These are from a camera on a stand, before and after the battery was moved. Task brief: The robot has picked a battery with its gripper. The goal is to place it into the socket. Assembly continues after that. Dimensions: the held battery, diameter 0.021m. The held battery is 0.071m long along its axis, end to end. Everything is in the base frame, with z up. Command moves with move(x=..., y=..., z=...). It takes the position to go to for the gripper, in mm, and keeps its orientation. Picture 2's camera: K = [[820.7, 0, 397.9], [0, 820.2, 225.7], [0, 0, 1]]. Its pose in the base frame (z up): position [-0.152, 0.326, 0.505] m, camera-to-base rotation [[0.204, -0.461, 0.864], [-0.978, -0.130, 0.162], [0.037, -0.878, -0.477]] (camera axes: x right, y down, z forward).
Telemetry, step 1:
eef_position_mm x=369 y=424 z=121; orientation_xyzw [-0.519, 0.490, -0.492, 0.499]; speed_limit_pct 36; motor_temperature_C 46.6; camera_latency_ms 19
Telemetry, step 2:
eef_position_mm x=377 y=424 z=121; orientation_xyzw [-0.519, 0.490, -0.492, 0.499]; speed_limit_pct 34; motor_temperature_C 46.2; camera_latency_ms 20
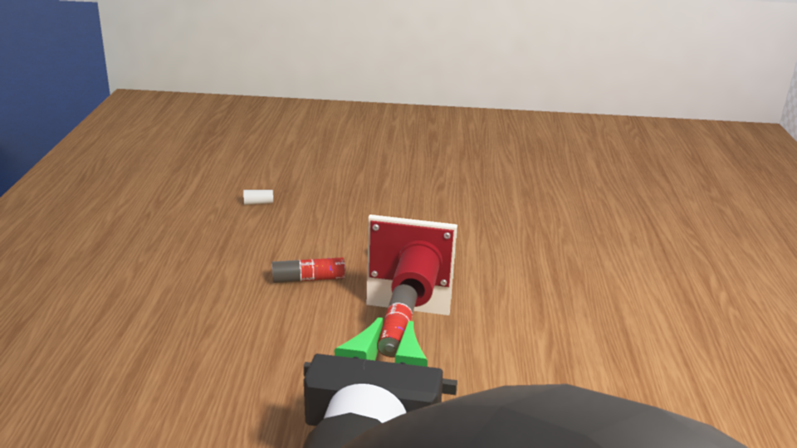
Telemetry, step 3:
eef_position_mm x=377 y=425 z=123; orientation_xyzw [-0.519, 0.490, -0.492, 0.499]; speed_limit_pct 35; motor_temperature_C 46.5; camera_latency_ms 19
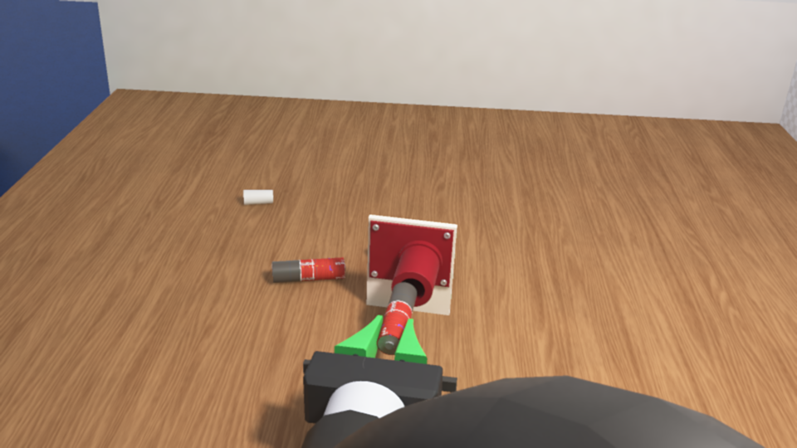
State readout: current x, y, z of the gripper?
x=377 y=425 z=123
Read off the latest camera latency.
19 ms
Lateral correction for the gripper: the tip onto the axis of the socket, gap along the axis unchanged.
move(x=377, y=420, z=125)
